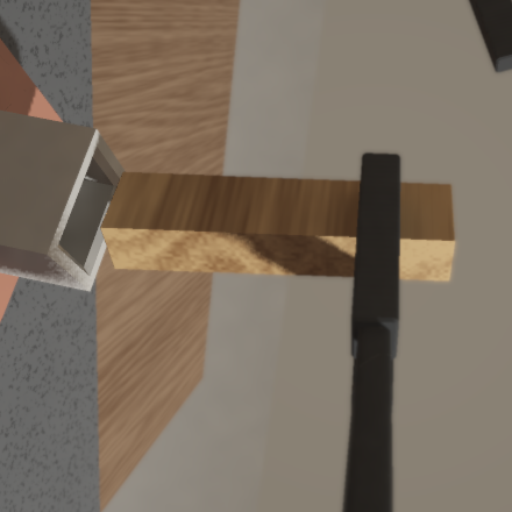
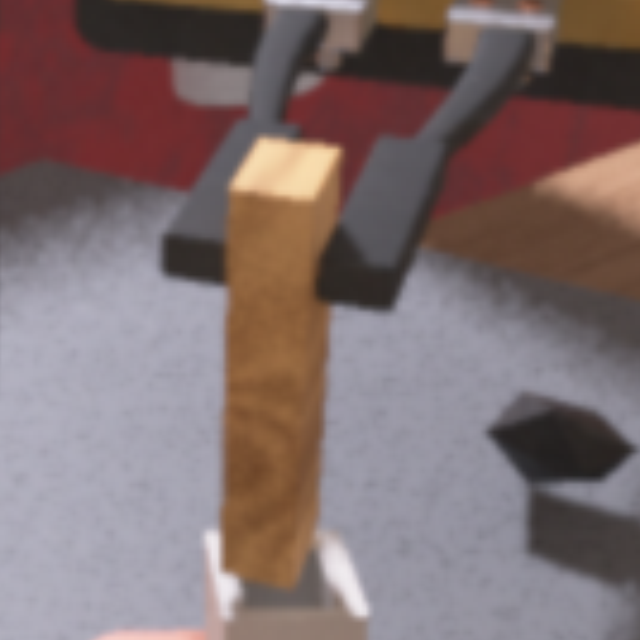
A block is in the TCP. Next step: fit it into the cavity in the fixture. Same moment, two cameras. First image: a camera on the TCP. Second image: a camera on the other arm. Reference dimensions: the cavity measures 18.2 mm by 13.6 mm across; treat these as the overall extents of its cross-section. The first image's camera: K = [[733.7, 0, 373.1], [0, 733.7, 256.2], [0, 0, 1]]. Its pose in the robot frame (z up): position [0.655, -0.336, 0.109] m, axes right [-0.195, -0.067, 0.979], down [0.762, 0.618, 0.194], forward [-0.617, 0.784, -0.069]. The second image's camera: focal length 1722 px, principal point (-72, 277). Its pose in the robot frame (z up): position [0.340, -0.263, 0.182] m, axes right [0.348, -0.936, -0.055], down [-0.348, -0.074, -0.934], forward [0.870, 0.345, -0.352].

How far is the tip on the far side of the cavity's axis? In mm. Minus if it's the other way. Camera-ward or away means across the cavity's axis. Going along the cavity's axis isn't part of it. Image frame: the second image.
-0.8
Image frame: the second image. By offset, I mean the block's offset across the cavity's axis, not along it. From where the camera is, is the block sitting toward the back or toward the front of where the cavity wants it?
front
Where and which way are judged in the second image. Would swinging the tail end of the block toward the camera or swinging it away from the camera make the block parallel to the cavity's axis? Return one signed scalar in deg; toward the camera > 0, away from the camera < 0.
-10
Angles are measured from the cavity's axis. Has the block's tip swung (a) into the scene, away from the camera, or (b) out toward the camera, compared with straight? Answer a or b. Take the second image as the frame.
a
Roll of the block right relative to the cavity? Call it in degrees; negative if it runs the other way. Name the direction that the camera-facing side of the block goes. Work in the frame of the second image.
-23
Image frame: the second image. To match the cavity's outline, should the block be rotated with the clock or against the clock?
against
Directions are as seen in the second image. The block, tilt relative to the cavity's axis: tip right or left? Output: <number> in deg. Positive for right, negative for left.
-1
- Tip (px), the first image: (118, 219)
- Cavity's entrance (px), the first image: (93, 213)
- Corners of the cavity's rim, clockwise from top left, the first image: (96, 155), (119, 186), (89, 268), (62, 243)
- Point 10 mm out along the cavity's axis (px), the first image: (142, 223)
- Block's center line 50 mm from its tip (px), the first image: (373, 229)
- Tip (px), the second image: (269, 550)
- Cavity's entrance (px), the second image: (283, 572)
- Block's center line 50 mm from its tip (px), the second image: (281, 266)
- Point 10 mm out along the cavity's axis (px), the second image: (284, 514)
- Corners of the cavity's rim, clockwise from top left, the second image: (231, 544), (318, 541), (339, 603), (246, 605)
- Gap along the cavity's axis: 4.1 mm
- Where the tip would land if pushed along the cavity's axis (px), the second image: (269, 574)
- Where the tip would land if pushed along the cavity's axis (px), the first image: (97, 215)
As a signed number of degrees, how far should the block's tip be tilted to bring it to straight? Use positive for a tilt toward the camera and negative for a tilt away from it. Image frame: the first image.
-3°
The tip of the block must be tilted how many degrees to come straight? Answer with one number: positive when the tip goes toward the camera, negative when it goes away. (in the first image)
-3°
